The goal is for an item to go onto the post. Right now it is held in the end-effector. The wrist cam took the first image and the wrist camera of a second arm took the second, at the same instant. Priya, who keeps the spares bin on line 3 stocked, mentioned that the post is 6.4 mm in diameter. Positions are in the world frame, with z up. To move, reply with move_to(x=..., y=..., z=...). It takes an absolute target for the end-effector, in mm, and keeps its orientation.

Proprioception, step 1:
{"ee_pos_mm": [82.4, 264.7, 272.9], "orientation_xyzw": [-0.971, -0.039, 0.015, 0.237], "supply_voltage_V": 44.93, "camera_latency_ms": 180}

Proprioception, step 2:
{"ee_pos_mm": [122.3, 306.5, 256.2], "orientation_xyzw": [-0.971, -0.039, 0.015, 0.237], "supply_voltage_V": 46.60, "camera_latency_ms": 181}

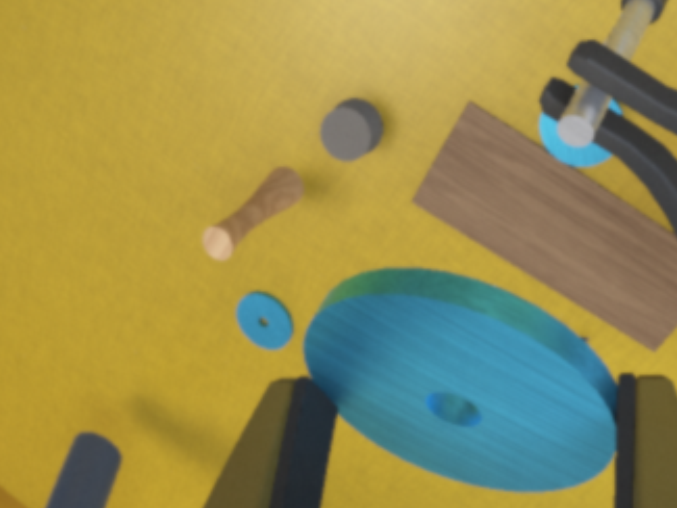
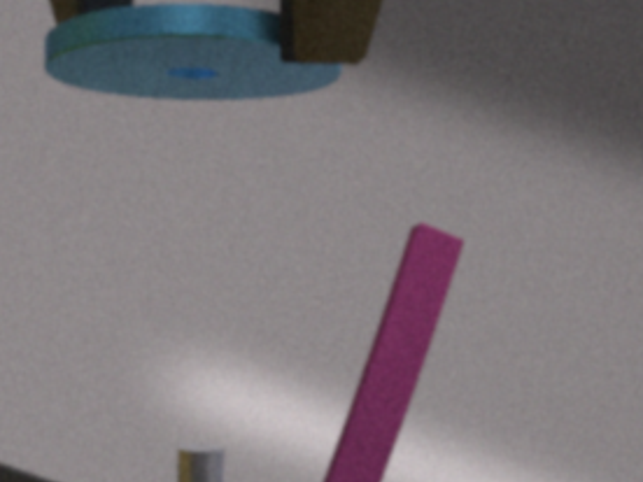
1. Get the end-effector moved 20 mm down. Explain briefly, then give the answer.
Now at [122.3, 306.5, 256.2]
Move by [0.0, 0.0, -20.0]
x: 122.3 + 0.0 = 122.3
y: 306.5 + 0.0 = 306.5
z: 256.2 - 20.0 = 236.2
Final answer: move_to(x=122.3, y=306.5, z=236.2)
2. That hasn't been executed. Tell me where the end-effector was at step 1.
[82.4, 264.7, 272.9]
